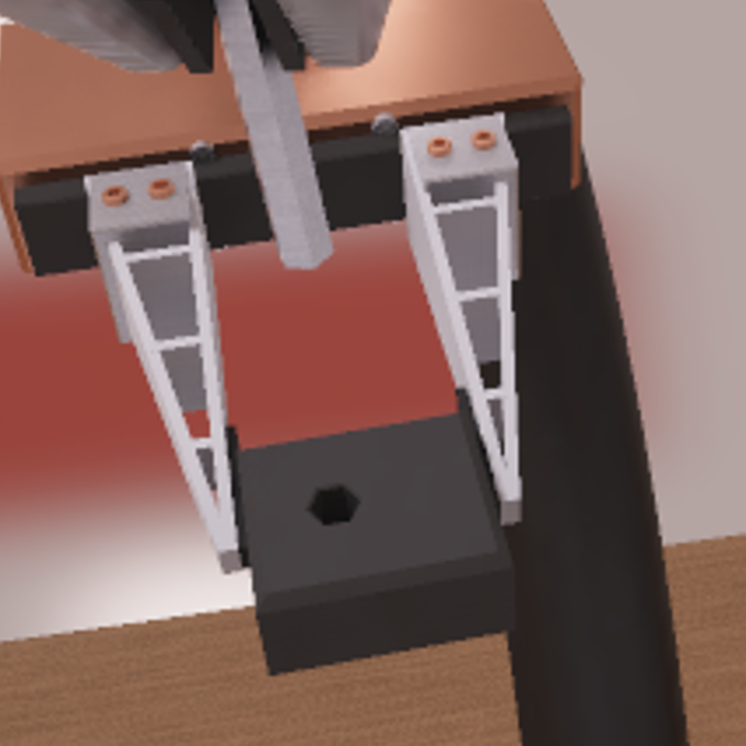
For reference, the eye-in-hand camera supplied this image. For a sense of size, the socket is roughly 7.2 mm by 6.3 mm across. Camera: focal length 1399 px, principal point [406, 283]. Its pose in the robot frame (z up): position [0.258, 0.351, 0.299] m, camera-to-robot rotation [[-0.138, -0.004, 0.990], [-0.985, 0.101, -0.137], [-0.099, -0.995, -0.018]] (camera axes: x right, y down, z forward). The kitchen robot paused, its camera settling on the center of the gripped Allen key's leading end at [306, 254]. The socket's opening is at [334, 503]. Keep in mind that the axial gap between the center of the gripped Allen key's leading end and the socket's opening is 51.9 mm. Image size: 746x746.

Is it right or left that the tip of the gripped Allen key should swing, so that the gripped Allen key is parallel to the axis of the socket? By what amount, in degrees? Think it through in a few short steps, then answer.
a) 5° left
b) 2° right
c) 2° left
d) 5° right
Tip at [306, 254]
30 mm back along its center line: [246, 18]
If it were straight, that would be at [273, 13]
The difference has a component of 27.3 px left
At about 10.51 px/mm, that's 27.3 / 10.51 = 2.6 mm
Its tail end leans asin(2.6 / 30) = 5° that way, so its tip points right
=> a

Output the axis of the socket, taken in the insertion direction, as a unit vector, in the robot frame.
[0.64, -0.07, -0.77]

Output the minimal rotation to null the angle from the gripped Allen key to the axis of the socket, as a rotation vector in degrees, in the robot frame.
[4, 0, 3]

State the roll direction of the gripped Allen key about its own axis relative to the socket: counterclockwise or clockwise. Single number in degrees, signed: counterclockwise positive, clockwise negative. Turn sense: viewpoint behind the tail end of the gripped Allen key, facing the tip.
-21

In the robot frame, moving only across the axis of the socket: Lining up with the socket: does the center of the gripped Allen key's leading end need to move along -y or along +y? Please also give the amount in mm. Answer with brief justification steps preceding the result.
Move right ≈ -0.8 mm, along [-0.07, -1.00, 0.04]
Move to the far side ≈ 8.4 mm, along [0.77, -0.03, 0.64]
y: -0.8 × -1.0 + 8.4 × -0.03 = 0.5 mm
=> +y, 0.5 mm

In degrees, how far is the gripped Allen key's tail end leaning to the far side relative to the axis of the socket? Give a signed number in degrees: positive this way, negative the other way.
0

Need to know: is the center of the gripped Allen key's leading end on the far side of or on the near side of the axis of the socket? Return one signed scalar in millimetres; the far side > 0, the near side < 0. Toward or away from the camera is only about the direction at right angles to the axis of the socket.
-8.4

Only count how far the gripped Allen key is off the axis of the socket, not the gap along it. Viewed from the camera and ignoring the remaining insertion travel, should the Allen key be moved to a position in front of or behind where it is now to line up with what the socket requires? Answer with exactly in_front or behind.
behind

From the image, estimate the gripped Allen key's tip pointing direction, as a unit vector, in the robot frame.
[0.63, -0.16, -0.76]

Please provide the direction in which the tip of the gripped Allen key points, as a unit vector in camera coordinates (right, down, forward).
[0.14, 0.74, 0.66]

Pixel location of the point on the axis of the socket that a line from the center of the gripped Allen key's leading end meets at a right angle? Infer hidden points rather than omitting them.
[293, 208]

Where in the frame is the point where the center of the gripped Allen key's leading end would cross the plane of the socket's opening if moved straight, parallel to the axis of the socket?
[347, 550]
